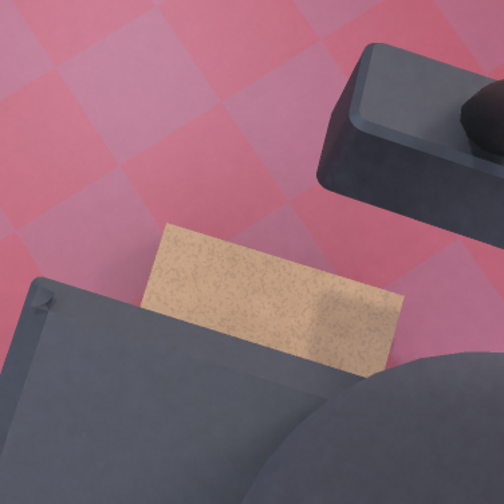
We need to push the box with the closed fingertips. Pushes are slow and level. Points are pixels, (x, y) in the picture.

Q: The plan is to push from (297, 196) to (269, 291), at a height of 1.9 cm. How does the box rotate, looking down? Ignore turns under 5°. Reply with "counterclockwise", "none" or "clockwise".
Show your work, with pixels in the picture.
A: In the picture, it goes mostly down.
The center of mass is at (263, 317).
The push's line passes through the center of mass.
Pushing down, through the center of mass, slides it with almost no turn.
Answer: none
